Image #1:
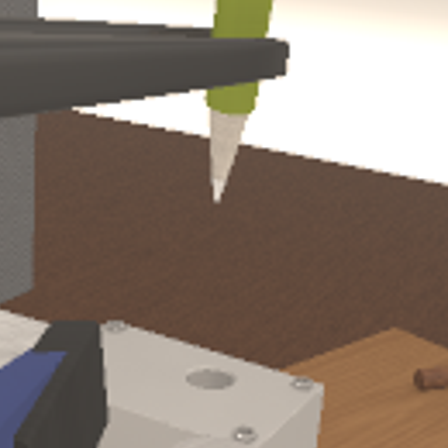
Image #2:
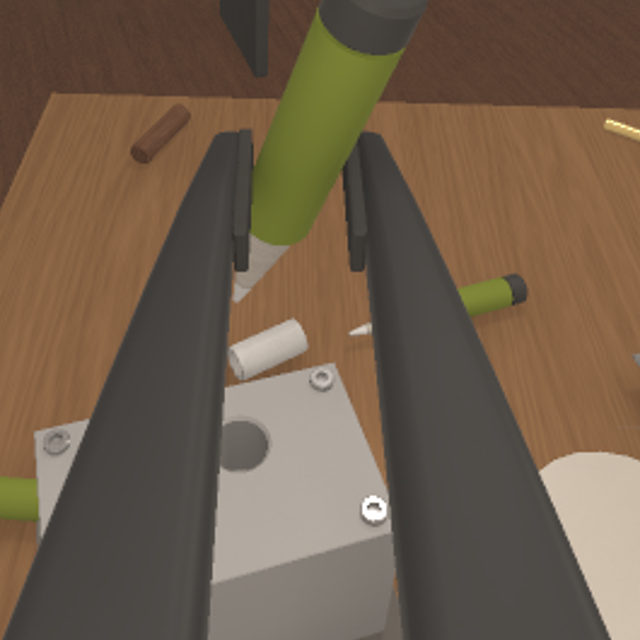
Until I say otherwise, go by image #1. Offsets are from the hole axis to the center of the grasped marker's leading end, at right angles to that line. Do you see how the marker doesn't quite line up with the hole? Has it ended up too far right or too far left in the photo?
It's ended up too far left.

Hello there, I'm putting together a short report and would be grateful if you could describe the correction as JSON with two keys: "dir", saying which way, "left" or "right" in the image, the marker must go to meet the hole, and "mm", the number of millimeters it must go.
{"dir": "right", "mm": 2.8}

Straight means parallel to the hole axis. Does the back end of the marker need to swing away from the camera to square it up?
Yes

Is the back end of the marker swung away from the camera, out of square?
No

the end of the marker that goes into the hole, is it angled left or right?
left

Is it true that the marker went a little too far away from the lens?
No

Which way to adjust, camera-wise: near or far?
Far.
